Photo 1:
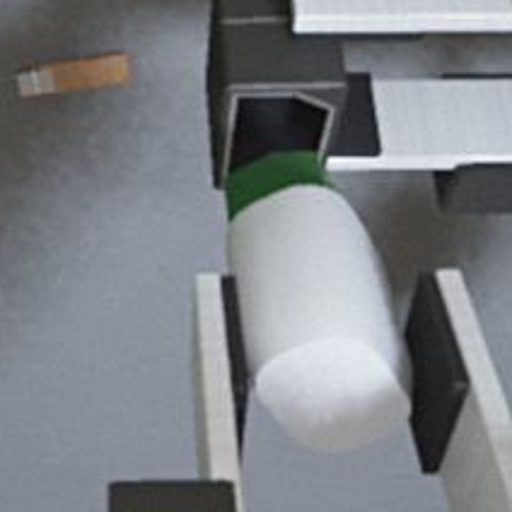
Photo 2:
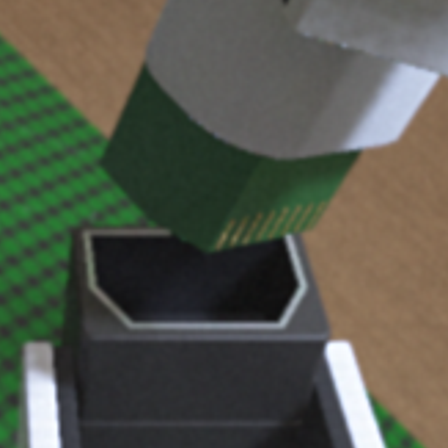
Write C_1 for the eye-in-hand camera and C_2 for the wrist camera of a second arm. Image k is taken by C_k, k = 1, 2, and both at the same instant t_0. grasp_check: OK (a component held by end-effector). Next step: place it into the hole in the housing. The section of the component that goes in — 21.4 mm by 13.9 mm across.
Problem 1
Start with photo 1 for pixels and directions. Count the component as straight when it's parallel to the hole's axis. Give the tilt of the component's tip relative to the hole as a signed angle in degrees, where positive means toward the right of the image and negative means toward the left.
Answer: -3°
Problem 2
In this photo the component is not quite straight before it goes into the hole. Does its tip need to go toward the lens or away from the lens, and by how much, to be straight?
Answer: Toward the lens, 16°
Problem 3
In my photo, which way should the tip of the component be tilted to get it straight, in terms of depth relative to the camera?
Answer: Toward the camera
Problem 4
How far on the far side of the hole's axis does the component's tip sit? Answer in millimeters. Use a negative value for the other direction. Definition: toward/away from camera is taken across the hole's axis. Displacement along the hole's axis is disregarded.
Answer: +0.4
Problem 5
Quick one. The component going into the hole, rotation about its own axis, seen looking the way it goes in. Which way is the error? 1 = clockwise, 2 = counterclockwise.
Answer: 2
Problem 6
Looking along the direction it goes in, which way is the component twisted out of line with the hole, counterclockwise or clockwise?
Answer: It's twisted 32° counterclockwise out of line.
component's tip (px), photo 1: [295, 203]
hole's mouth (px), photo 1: [276, 142]
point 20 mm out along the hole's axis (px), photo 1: [288, 247]
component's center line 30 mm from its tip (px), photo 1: [323, 345]
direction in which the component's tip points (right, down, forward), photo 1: [-0.01, -0.73, 0.69]
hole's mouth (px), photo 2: [196, 277]
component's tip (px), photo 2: [216, 197]
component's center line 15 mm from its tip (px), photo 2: [289, 64]
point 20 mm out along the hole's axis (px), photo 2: [229, 115]
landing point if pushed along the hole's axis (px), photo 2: [197, 288]
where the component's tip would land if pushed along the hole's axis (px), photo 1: [287, 142]
